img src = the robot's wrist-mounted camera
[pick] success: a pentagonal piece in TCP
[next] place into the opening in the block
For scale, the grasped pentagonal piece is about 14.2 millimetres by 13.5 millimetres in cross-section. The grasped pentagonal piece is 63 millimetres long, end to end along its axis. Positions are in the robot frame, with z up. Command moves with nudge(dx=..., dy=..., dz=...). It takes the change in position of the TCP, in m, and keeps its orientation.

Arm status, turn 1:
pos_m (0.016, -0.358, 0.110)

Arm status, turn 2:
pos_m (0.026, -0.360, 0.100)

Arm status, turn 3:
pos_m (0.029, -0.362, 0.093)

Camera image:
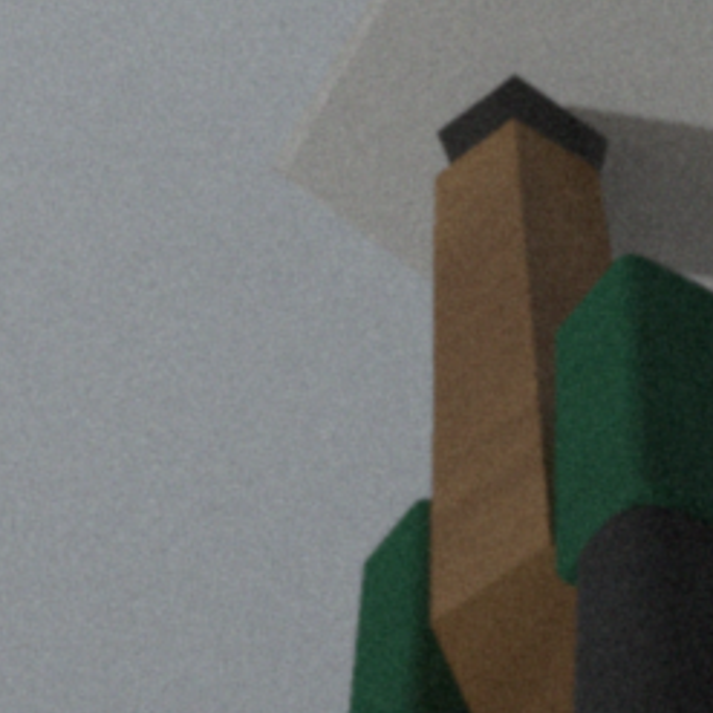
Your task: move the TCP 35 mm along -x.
nudge(dx=-0.035, dy=0.000, dz=0.000)
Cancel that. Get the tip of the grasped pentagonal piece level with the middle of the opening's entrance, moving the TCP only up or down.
nudge(dx=0.000, dy=0.000, dz=-0.005)
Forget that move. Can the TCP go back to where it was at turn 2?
nudge(dx=-0.003, dy=0.002, dz=0.007)
